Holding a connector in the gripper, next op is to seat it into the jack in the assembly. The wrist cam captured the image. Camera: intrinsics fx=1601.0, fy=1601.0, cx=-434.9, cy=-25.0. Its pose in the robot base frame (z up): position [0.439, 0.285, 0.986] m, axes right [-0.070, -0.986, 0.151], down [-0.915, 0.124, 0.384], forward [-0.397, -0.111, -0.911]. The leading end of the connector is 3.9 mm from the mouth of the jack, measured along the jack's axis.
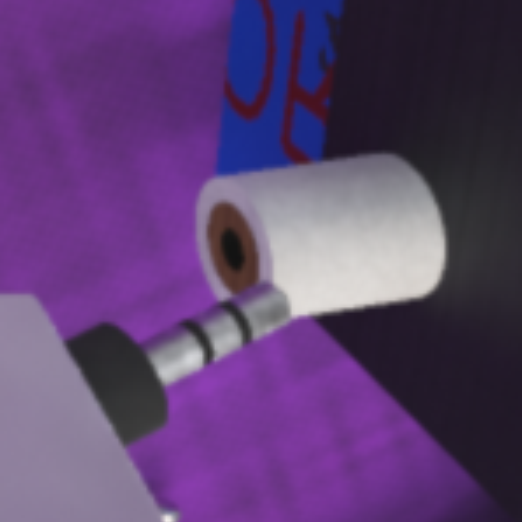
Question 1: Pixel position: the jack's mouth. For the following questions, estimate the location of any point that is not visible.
[233, 249]
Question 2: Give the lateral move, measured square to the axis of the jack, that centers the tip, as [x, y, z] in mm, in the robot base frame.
[-4.3, 0.0, -12.8]
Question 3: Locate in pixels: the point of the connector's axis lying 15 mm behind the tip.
[118, 381]
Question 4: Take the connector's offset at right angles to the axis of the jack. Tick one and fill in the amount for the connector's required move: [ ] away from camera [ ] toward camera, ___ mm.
Away from camera, 12.8 mm
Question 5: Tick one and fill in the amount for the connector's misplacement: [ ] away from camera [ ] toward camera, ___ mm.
Toward camera, 12.8 mm
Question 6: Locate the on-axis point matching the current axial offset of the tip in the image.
[189, 256]
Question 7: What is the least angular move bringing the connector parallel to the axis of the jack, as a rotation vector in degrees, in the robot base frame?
[-13, 0, -10]
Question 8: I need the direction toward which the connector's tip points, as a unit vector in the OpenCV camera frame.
[0.90, -0.35, 0.24]
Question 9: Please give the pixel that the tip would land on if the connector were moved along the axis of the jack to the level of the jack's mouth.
[327, 292]
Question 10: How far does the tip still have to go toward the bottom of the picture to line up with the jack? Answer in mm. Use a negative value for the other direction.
-4.4
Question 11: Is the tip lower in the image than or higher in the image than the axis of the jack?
Lower
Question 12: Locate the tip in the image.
[279, 299]
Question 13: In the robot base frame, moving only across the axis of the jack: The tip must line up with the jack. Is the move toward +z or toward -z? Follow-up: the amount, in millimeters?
-z, 12.8 mm
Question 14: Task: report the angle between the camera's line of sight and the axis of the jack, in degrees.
63°
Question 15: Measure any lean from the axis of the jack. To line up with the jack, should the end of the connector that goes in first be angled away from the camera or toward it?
toward
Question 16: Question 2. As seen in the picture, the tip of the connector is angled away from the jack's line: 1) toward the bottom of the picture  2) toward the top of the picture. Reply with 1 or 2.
2
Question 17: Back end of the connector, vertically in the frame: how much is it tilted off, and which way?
15°, down
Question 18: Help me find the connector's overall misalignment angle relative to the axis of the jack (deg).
16°
